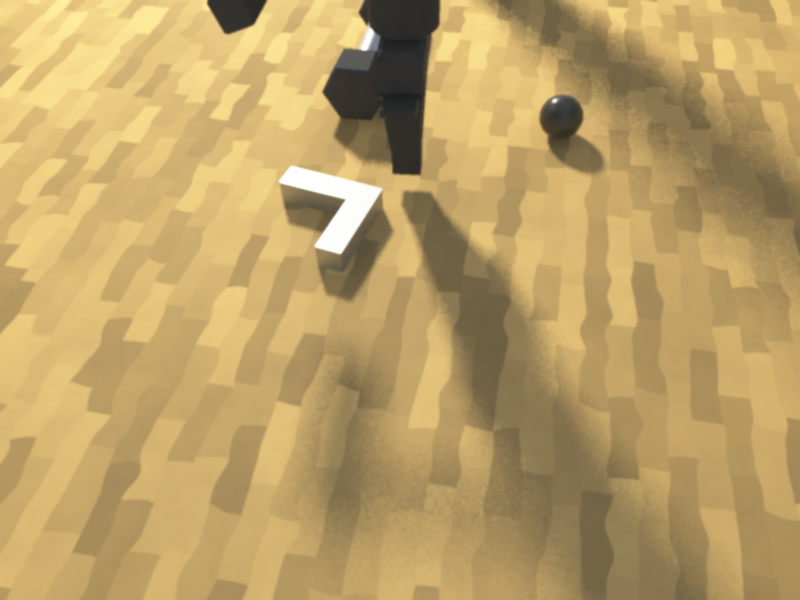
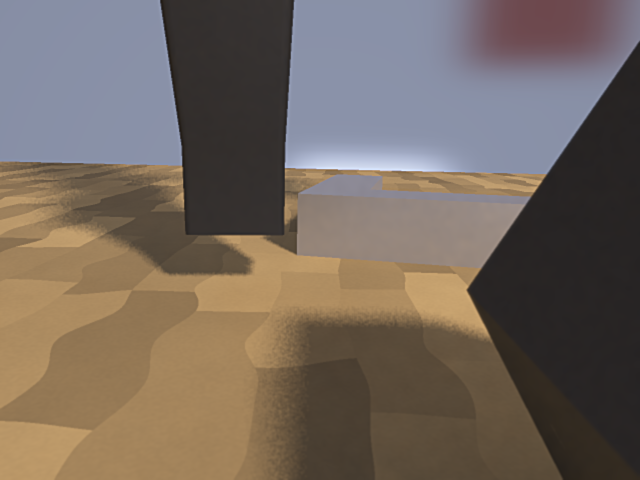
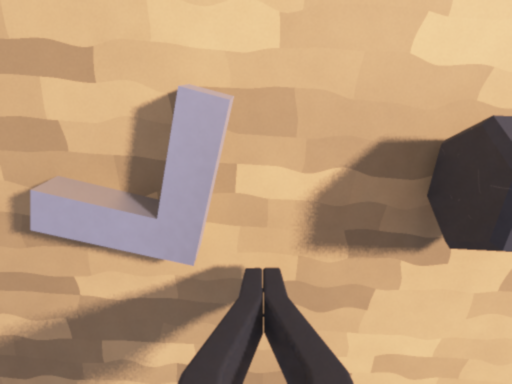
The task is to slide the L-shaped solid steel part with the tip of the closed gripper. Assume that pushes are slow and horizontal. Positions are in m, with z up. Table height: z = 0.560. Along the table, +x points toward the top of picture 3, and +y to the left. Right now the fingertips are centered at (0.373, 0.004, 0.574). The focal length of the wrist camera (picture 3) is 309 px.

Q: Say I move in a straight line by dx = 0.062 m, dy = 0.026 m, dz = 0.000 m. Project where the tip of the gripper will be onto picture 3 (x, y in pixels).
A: (200, 162)

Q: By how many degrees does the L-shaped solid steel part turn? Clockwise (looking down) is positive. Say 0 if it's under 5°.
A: -20

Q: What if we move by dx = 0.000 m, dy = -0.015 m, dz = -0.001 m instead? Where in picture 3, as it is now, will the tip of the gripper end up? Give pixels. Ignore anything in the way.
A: (293, 284)

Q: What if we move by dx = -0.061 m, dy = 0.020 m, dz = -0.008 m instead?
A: (227, 363)
